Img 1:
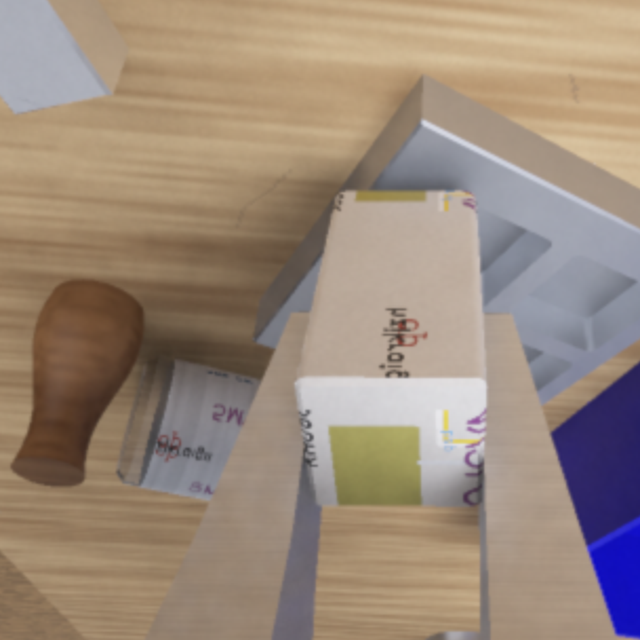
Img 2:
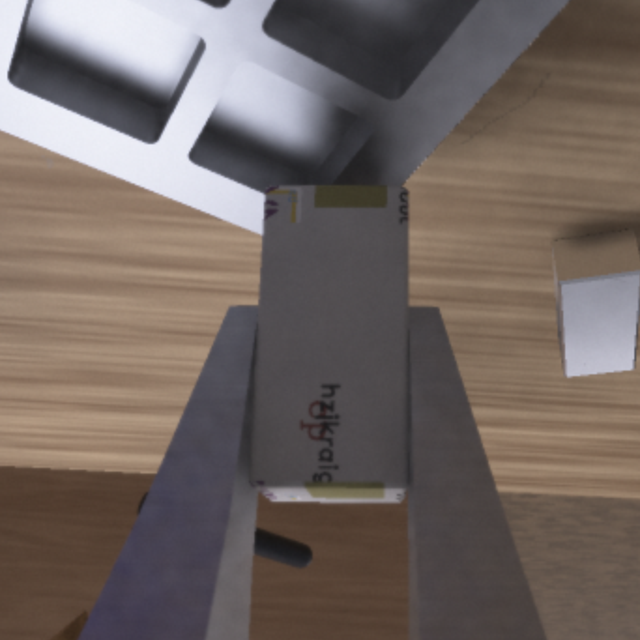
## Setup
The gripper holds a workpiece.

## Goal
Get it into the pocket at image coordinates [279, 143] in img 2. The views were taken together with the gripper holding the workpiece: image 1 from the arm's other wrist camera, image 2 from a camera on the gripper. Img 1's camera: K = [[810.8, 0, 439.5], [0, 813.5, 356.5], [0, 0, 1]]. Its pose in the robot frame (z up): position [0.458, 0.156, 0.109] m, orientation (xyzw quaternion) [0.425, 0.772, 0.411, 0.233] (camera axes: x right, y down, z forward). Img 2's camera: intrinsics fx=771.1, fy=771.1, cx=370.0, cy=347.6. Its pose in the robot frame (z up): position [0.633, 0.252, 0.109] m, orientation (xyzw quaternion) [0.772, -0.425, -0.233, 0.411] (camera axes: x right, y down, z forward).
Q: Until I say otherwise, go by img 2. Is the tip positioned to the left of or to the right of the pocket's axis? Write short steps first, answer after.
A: Tip at (339, 215), pocket at (279, 143)
Gap along the axis ≈ 6.9 mm
Pushed straight in, it lands at (341, 186)
Its miss has a component of 65.2 px to the right
Scale that way ≈ 5.96 px/mm
Offset = 65.2 / 5.96 = 10.9 mm
=> right
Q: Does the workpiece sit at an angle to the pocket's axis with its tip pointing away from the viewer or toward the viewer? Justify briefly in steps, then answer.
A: Tip at (339, 215)
30 mm back along its center line: (335, 389)
If it were straight, that would be at (333, 366)
The difference has a component of 30.0 px away from the viewer
At about 3.44 px/mm, that's 30.0 / 3.44 = 8.7 mm
Its back end leans asin(8.7 / 30) = 17° that way, so its tip points toward the viewer
=> toward
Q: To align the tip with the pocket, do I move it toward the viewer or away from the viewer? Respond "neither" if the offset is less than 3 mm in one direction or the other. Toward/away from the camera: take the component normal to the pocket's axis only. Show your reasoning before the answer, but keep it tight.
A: Img 2: tip at (339, 215), pocket at (279, 143)
Img 1: tip at (407, 249), pocket at (464, 255)
Let g be the gap along the axis, d the offset away from img 2's camera, and s the offset to the right in img 2
s ≈ 10.9 mm
In img 2 it looks 10.2 mm out along the axis: 0.67 g + 0.74 d - 0.05 s = 10.2
In img 1 it looks -1.1 mm out along the axis: 0.76 g - 0.65 d - 0.1 s = -1.1
Solving: g = 7.0 mm, d = 8.2 mm
=> toward
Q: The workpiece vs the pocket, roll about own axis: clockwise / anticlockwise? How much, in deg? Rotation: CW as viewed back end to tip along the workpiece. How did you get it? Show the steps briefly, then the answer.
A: Across its tip, its midline runs from (277, 215) to (402, 216)
Matched to the pocket, that would run from (283, 199) to (391, 230)
So it's rolled about 32° anticlockwise
=> anticlockwise, 32°
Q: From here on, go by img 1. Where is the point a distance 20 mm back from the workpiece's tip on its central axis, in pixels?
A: (402, 321)
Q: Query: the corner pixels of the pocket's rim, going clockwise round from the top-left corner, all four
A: (444, 191), (555, 242), (481, 309), (377, 268)
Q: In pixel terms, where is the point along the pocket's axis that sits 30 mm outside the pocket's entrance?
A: (466, 397)
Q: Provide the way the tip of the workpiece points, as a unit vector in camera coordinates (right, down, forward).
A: [0.01, -0.63, 0.77]
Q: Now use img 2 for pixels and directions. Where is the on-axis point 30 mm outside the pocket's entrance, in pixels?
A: (262, 288)
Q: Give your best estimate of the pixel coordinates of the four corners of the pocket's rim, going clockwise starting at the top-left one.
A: (242, 57), (378, 126), (308, 213), (184, 160)
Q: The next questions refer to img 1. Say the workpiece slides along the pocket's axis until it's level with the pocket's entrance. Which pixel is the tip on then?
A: (409, 219)
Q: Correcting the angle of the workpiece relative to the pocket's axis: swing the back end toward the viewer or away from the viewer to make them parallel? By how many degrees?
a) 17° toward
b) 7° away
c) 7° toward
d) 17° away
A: d
